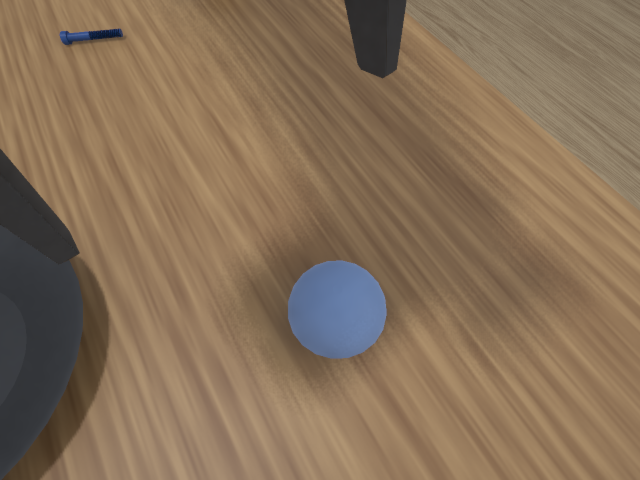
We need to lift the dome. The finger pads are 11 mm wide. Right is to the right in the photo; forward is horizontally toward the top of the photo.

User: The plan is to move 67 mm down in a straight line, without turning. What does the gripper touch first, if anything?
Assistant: Nothing
